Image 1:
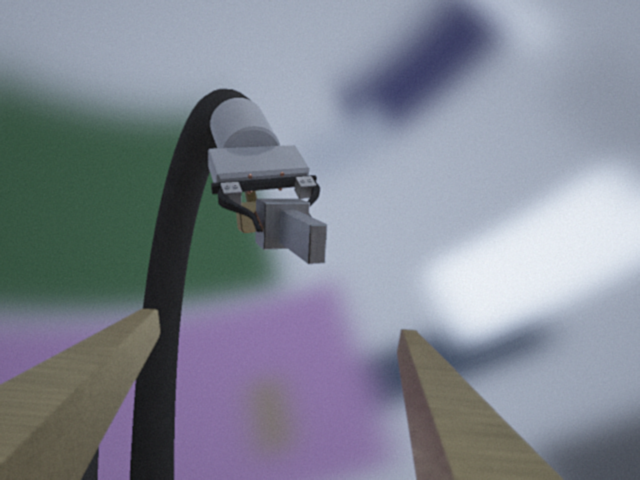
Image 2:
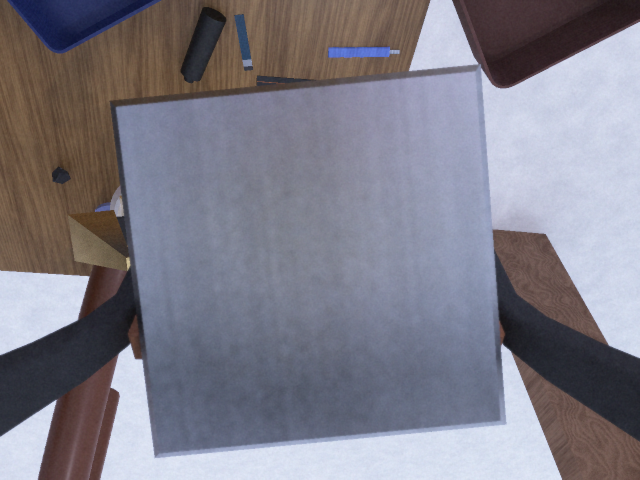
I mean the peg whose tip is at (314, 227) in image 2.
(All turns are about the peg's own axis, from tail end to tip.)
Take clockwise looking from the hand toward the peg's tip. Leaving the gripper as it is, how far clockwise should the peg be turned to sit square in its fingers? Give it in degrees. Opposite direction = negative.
6
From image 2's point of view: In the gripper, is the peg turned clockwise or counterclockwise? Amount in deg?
Counterclockwise, 6°
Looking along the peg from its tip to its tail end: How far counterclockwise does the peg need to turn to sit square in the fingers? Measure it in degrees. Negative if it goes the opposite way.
6
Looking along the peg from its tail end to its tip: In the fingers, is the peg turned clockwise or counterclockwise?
Counterclockwise
